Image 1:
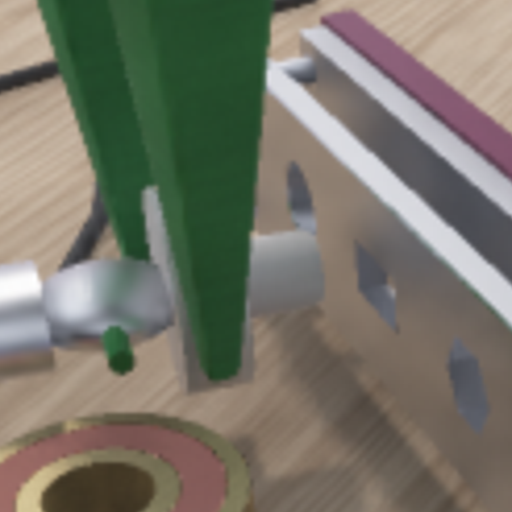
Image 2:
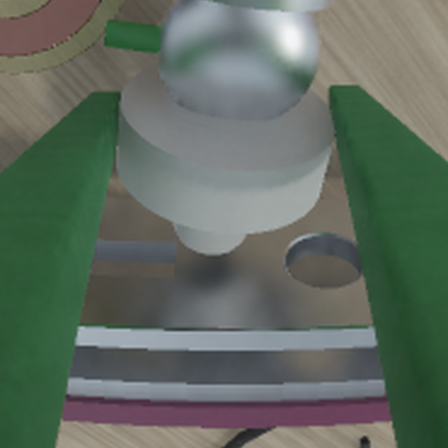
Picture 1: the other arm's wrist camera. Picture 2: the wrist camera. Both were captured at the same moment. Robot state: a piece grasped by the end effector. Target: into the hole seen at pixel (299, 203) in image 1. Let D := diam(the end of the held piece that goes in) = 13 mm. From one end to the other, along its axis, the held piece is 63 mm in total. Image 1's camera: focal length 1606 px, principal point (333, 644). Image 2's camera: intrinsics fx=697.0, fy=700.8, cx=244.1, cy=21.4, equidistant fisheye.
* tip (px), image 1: (317, 266)
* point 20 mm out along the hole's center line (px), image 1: (192, 229)
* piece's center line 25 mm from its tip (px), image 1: (170, 292)
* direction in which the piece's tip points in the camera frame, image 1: [0.97, -0.21, 0.13]
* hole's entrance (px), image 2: (325, 259)
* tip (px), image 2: (209, 233)
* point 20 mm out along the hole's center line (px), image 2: (334, 168)
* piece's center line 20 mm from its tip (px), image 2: (224, 138)
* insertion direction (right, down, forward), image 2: [-0.01, 0.92, 0.38]
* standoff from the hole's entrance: 5 mm
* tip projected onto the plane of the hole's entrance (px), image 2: (209, 253)
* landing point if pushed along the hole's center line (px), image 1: (343, 260)

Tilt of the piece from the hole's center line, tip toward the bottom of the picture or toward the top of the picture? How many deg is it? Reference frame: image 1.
4 degrees down

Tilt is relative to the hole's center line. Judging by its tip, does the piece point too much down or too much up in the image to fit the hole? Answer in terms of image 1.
down

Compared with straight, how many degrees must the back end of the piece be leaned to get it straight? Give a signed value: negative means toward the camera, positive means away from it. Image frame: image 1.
-7°

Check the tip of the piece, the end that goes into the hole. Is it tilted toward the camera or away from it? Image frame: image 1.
Toward the camera

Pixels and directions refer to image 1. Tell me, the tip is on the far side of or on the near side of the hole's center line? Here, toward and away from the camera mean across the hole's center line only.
near side

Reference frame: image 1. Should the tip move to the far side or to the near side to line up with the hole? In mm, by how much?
18 mm to the far side

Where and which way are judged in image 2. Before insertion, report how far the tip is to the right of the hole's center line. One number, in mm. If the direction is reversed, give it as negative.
-21
